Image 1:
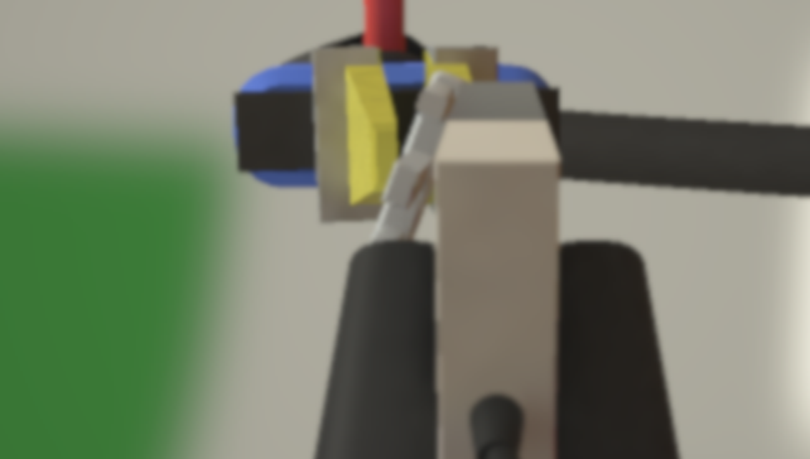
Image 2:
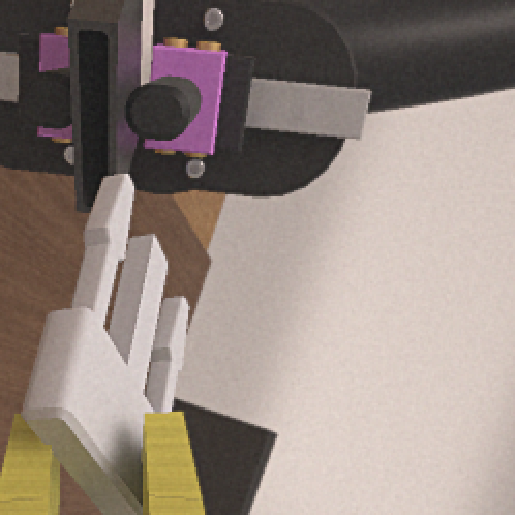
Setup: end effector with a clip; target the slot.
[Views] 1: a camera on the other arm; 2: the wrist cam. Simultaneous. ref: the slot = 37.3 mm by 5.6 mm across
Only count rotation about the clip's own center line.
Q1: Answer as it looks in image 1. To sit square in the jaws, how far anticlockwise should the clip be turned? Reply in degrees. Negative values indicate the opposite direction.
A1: 22
